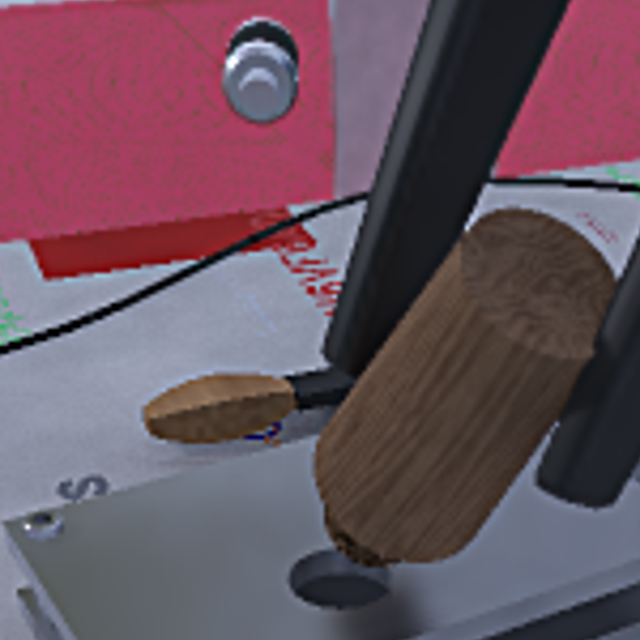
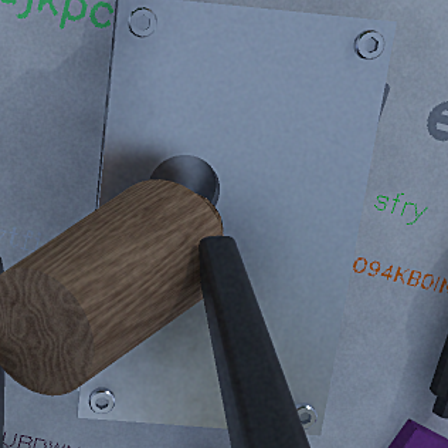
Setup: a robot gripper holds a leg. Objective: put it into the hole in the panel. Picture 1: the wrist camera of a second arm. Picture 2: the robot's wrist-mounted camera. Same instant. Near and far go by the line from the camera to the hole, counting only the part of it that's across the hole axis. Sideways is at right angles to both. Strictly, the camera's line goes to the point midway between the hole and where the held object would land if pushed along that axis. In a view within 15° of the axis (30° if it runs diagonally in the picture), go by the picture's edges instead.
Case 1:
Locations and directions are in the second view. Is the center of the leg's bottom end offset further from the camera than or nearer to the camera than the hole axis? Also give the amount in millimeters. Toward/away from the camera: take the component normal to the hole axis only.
6.0 mm further
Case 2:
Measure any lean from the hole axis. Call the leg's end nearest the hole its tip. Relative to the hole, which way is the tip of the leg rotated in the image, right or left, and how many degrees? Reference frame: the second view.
Right, 29 degrees
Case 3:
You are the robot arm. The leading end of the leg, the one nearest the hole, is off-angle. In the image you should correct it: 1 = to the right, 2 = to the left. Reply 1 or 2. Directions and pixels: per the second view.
2
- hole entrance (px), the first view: [340, 577]
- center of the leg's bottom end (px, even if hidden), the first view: [369, 526]
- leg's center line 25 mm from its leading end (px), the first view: [429, 442]
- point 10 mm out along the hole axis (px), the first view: [339, 525]
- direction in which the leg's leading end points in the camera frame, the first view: [-0.37, 0.40, 0.84]
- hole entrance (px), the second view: [183, 190]
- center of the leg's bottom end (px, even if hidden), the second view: [191, 224]
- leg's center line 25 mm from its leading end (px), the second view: [139, 260]
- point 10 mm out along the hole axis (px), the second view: [189, 201]
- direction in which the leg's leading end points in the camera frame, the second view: [0.51, -0.27, 0.82]
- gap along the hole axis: 6.8 mm
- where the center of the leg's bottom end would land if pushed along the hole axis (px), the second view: [187, 217]
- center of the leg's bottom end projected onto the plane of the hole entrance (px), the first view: [369, 561]
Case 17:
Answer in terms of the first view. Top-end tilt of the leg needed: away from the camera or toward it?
The top end needs tilting 26° away from the camera.
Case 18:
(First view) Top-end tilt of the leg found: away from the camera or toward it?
The top end is tilted 26° toward the camera.
